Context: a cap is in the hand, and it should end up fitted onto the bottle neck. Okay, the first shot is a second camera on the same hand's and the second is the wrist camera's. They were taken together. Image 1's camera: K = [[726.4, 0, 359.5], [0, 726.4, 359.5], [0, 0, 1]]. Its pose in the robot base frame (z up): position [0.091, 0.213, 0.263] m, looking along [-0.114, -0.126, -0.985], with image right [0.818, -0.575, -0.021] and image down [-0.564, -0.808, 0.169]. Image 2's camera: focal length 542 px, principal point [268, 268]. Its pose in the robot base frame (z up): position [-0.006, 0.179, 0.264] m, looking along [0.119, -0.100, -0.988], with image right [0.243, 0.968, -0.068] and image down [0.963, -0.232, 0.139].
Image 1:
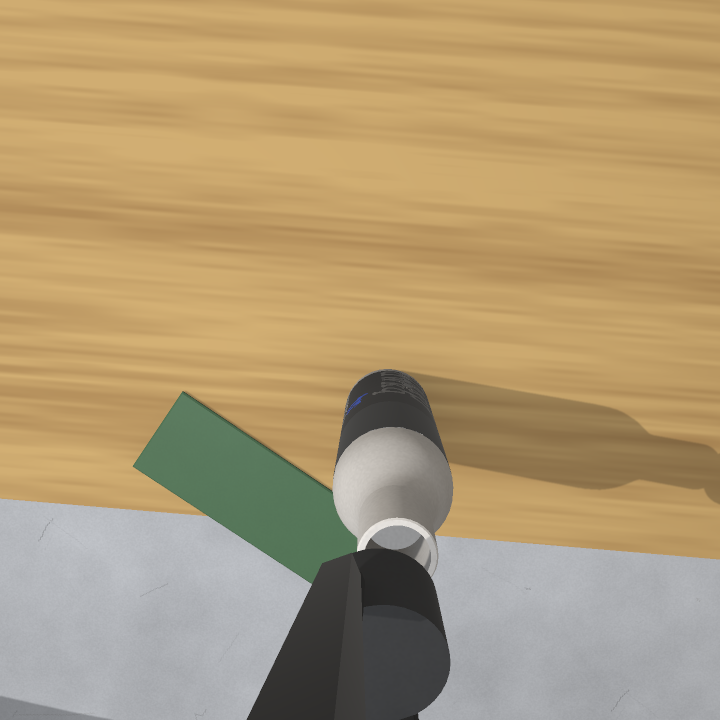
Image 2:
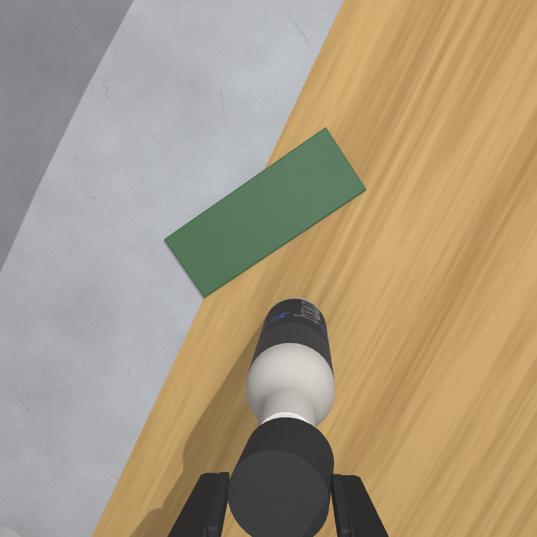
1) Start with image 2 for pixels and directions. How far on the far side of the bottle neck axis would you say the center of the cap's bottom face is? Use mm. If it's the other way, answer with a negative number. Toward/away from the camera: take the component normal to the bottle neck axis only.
-4.1

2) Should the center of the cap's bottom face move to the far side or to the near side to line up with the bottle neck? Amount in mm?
4.1 mm to the far side

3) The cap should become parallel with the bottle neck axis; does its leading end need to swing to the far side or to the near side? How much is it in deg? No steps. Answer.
1° to the far side

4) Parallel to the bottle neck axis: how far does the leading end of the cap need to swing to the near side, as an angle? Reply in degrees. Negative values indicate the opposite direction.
-1

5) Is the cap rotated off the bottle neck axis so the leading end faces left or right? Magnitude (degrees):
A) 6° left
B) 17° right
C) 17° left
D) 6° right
D
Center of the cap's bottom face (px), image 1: [376, 601]
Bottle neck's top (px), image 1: [397, 557]
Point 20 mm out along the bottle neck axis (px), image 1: [401, 607]
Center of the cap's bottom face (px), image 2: [288, 459]
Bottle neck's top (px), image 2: [285, 441]
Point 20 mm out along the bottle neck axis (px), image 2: [282, 480]
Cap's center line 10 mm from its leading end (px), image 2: [282, 481]
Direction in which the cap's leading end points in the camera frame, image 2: [0.18, -0.14, 0.97]
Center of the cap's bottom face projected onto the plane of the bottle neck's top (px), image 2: [290, 427]
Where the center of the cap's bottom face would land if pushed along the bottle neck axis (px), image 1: [376, 557]
